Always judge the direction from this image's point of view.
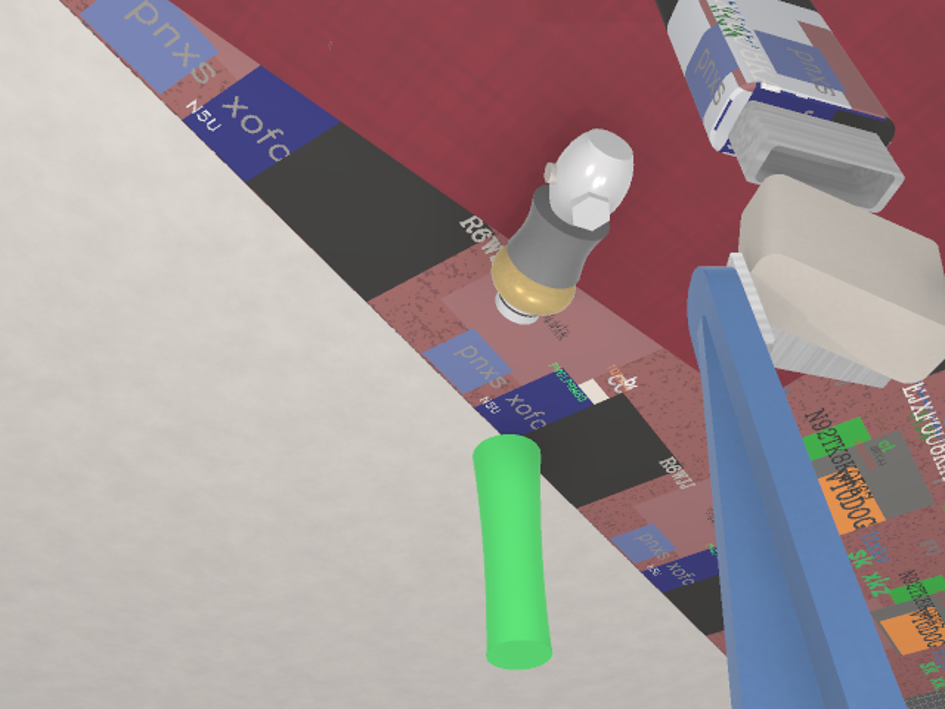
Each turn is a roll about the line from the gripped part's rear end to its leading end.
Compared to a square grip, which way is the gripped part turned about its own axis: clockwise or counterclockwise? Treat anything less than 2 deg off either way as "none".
Clockwise
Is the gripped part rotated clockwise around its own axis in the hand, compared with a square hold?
Yes
